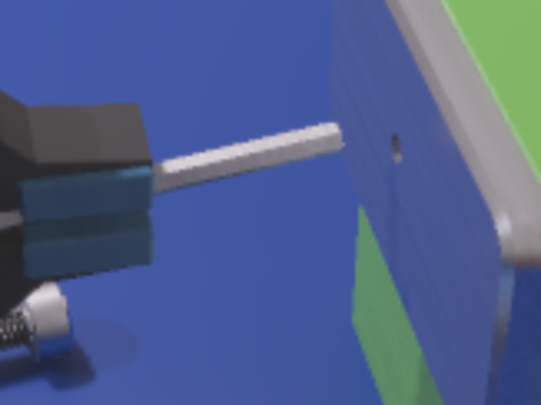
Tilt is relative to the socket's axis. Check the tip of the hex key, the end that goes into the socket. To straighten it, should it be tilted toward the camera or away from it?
Toward the camera

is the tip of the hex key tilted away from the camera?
yes

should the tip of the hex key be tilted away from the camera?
no

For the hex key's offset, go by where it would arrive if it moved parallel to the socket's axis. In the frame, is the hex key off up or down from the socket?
up

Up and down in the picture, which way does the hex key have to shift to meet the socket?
Down

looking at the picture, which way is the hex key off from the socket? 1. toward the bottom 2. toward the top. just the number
2

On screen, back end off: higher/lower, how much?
Lower, 6°

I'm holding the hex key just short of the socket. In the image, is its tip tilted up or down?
Up
